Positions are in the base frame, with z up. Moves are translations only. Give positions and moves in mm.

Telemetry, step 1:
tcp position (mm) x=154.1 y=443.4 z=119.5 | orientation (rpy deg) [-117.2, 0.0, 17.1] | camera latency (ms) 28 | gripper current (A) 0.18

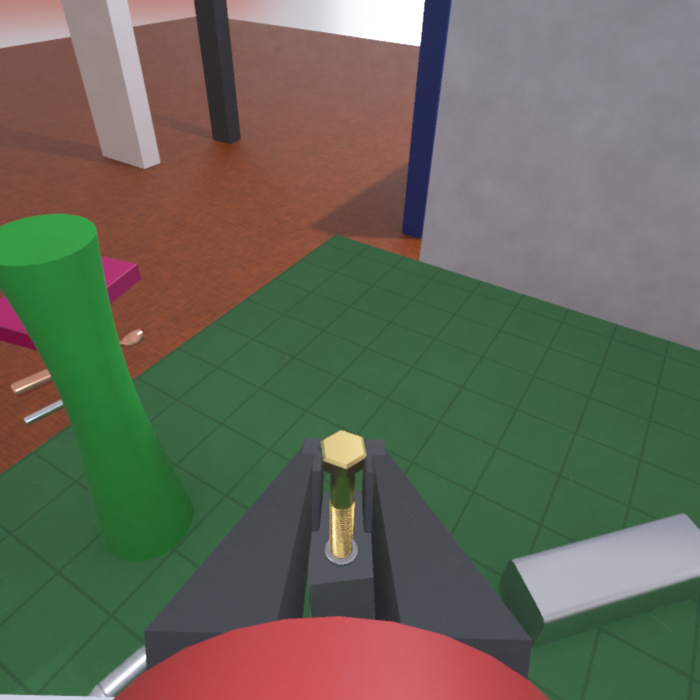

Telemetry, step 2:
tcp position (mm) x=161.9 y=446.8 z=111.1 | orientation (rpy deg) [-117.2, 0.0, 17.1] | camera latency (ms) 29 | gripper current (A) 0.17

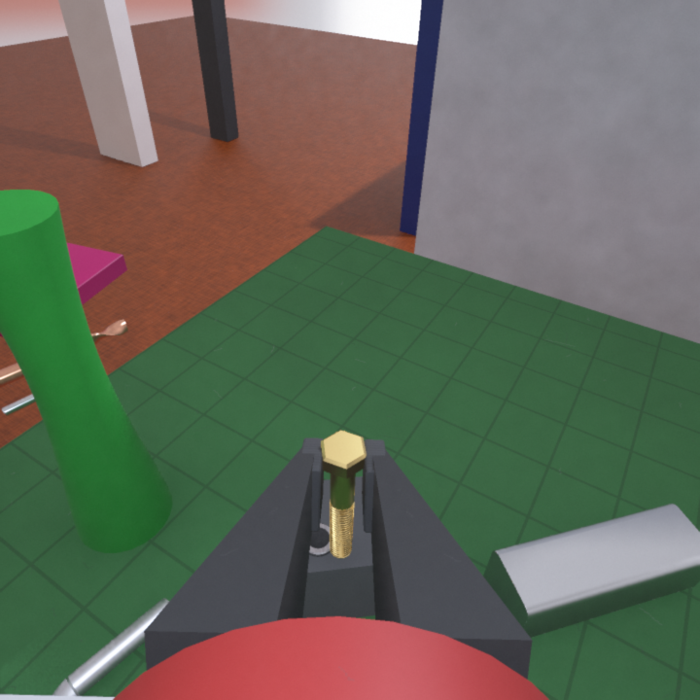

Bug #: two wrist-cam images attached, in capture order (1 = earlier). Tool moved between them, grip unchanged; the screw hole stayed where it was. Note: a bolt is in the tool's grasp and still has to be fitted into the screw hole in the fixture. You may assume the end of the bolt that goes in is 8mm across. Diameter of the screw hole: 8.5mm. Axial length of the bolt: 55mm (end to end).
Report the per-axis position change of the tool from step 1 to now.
x=7.8 y=3.4 z=-8.4

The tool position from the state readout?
x=161.9 y=446.8 z=111.1

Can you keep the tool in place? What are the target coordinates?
x=161.9 y=446.8 z=111.1
